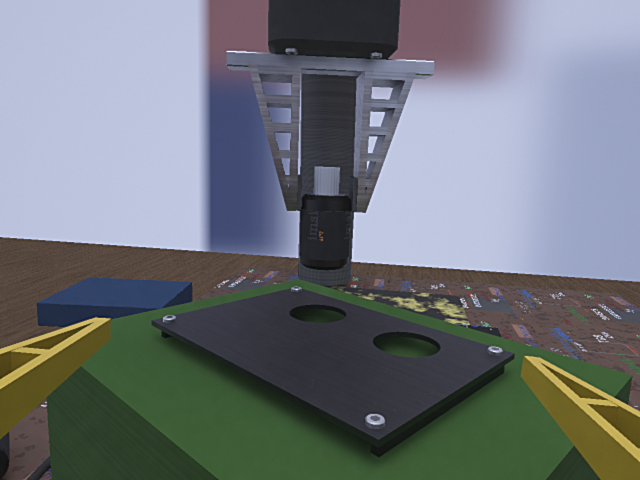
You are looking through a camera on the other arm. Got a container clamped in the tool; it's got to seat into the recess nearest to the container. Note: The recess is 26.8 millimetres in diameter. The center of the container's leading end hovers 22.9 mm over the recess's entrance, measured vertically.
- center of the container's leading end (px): [323, 265]
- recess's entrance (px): [317, 313]
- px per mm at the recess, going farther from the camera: 0.7
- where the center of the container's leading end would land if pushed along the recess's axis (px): [321, 313]
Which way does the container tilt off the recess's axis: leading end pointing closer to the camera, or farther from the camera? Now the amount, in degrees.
0.0°
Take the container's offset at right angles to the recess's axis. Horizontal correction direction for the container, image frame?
left
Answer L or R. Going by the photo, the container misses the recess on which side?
R
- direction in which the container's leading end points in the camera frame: [-0.03, 0.98, 0.17]
